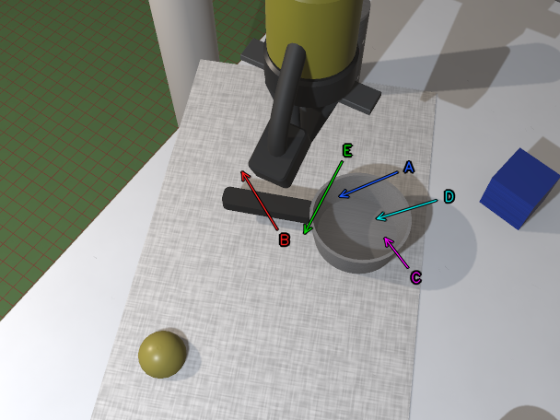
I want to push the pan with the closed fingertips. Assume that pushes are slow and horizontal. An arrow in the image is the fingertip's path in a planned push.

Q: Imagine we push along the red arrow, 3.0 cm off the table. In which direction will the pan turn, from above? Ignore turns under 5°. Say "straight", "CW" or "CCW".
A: CW

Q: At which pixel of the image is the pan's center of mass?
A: [350, 226]

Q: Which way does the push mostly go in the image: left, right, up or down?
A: up
